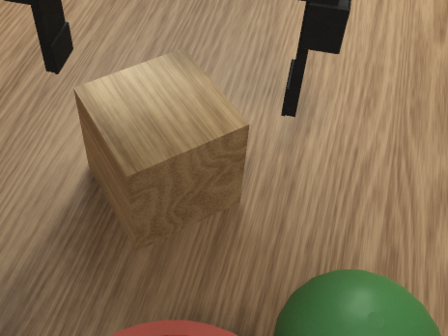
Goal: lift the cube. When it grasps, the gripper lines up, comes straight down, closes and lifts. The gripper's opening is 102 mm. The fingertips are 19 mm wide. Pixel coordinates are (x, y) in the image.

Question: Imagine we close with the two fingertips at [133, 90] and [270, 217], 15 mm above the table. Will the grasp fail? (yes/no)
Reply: no
